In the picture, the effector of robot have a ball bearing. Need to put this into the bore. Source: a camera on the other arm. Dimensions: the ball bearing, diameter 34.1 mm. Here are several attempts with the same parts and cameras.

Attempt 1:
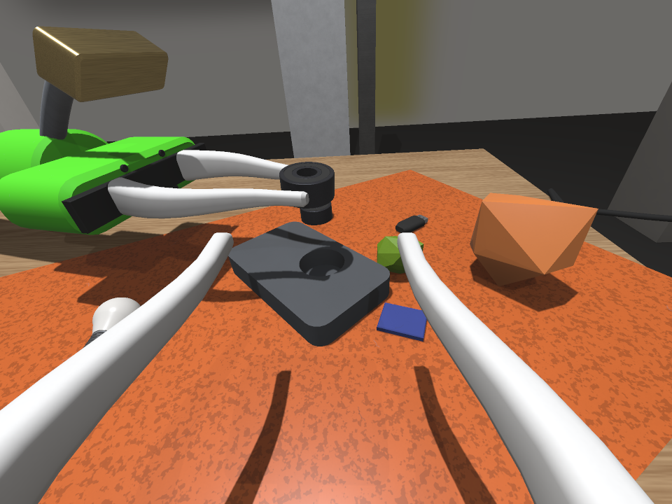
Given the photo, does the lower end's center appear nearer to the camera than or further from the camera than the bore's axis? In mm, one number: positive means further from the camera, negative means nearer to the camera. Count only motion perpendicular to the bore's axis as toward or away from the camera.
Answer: +1.0
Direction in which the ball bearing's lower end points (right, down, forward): [-0.01, 0.78, 0.62]

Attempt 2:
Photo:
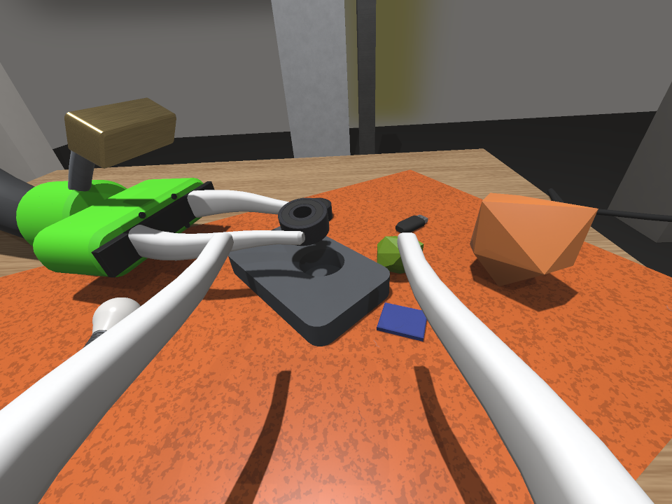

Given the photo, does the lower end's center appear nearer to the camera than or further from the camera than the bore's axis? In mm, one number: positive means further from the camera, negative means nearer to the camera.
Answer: +6.8
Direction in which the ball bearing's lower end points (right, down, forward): [0.07, 0.71, 0.71]

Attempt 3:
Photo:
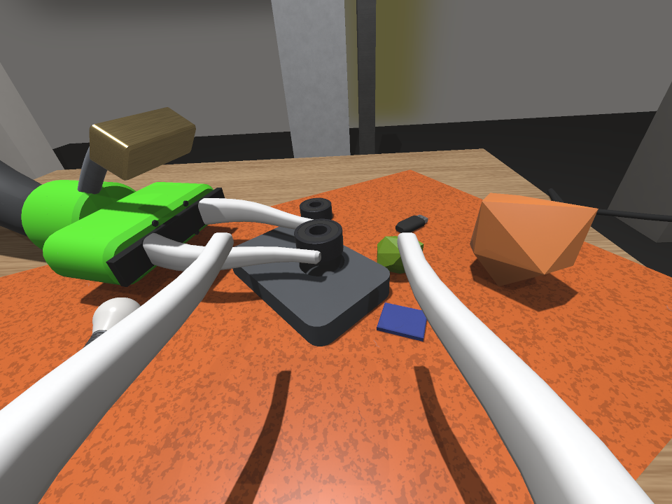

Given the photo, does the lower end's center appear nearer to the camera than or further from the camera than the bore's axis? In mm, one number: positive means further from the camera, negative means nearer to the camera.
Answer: 0.0
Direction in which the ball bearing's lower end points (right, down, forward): [0.06, 0.83, 0.56]

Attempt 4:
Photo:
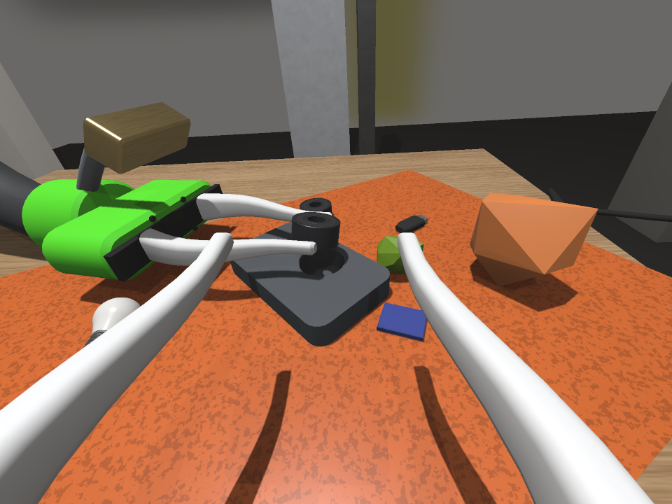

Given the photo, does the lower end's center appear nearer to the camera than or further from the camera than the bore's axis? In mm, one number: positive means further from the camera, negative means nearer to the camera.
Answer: +2.0
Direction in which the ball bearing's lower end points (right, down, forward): [-0.11, 0.91, 0.40]

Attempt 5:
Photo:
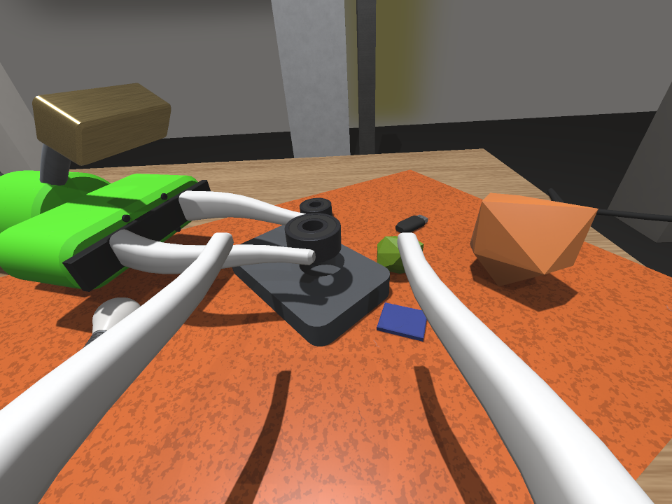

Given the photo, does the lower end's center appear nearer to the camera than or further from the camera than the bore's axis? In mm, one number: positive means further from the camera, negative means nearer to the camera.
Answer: -21.9
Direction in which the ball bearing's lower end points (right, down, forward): [0.03, 0.83, 0.55]

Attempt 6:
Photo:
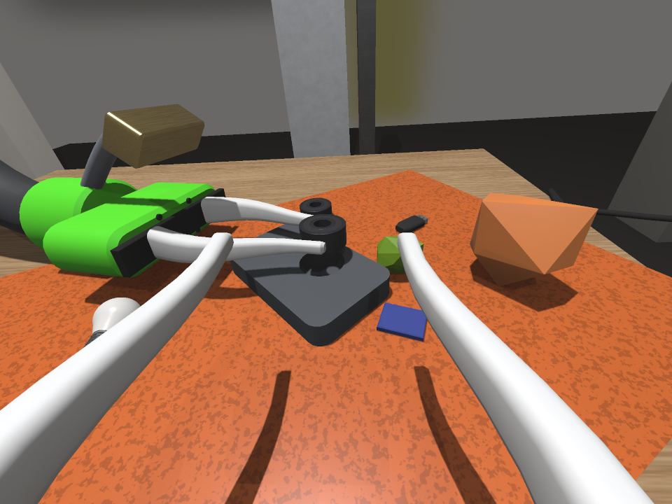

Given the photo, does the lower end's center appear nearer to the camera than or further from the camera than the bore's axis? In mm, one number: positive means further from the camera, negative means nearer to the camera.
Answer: +5.8
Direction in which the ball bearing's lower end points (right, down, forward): [0.04, 0.87, 0.50]

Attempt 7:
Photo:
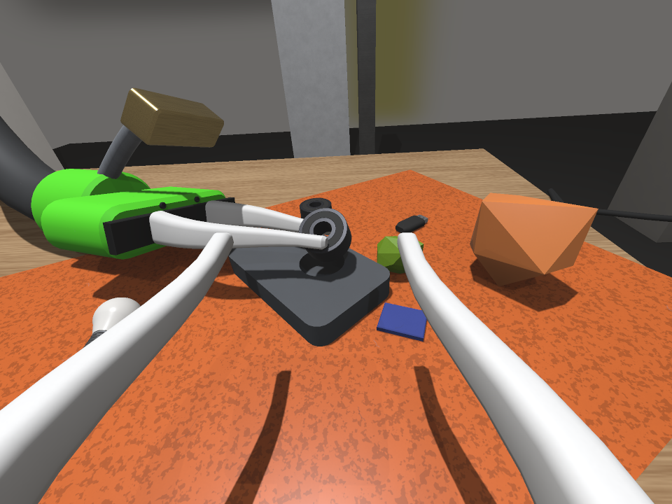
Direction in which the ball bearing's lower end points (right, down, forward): [0.21, 0.40, 0.89]

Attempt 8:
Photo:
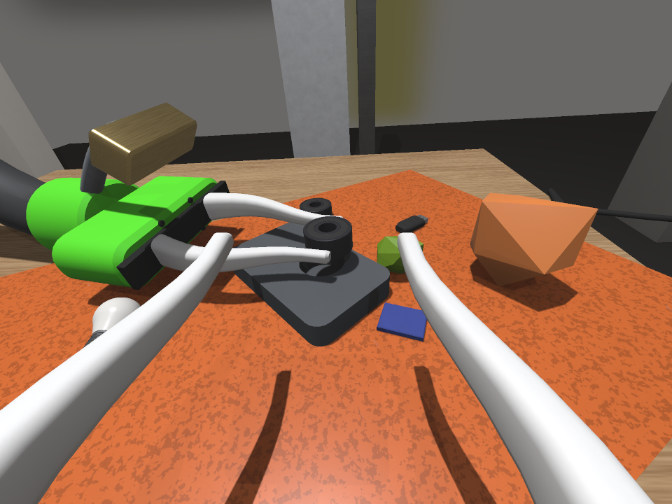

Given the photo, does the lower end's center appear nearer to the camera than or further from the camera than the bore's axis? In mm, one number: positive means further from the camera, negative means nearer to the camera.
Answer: -2.2
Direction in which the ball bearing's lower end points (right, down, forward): [0.06, 0.83, 0.56]
